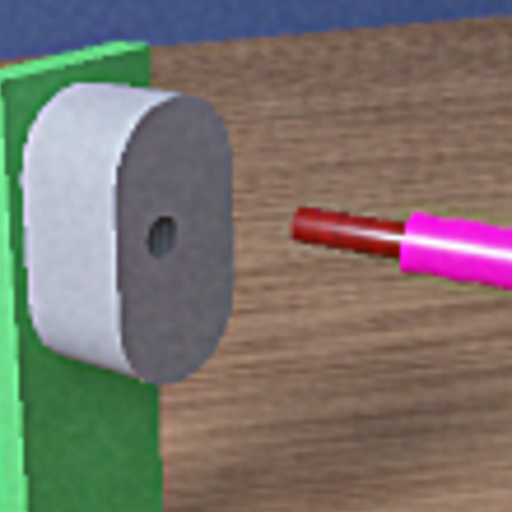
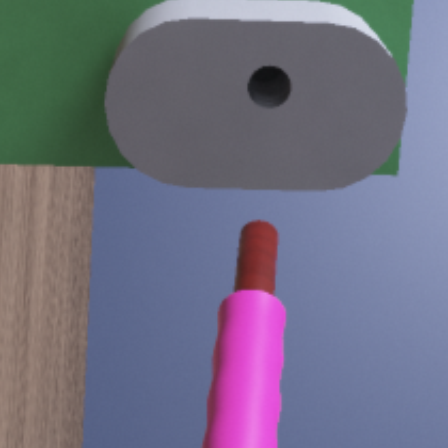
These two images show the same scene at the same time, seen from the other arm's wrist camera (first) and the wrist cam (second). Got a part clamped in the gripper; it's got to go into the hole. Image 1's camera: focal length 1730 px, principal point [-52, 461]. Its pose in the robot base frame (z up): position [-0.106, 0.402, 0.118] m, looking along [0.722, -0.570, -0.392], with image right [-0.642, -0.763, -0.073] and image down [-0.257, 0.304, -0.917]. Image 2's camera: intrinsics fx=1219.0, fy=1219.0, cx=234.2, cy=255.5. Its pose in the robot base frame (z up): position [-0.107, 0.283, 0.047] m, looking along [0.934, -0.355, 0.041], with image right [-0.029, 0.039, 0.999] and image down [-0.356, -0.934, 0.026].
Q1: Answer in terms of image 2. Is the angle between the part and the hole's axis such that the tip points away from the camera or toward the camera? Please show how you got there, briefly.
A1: Tip at [259, 234]
30 mm back along its center line: [242, 414]
If it were straight, that would be at [273, 336]
The difference has a component of 79.1 px away from the camera
At about 8.8 px/mm, that's 79.1 / 8.8 = 9.0 mm
Its rear end leans asin(9.0 / 30) = 17° that way, so its tip points toward the camera
Final answer: Toward
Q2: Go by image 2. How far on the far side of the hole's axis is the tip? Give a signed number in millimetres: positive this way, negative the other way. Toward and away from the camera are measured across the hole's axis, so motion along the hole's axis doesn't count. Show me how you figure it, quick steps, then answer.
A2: Image 2: tip at [259, 234], hole at [269, 87]
Image 1: tip at [297, 224], hole at [162, 237]
Let g be the gap along the axis, d the offset away from image 2's camera, and s the offset to the right in image 2
s ≈ -4.5 mm
In image 2 it looks 17.1 mm out along the axis: 0.23 g + 0.97 d + 0.06 s = 17.1
In image 1 it looks 16.3 mm out along the axis: 0.75 g + 0.55 d - 0.38 s = 16.3
Solving: g = 7.7 mm, d = 16.1 mm
Final answer: 16.1
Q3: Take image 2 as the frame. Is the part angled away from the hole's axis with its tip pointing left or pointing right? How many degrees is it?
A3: 9° right
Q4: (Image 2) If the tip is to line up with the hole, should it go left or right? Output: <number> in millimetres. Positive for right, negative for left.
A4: 4.5
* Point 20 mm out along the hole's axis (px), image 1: [287, 264]
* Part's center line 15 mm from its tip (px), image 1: [412, 243]
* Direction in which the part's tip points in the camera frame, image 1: [-0.86, -0.22, 0.46]
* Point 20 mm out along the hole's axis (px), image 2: [279, 128]
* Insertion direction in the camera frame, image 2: [-0.03, -0.36, 0.93]
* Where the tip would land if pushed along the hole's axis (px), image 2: [256, 214]
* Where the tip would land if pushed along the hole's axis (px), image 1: [250, 214]
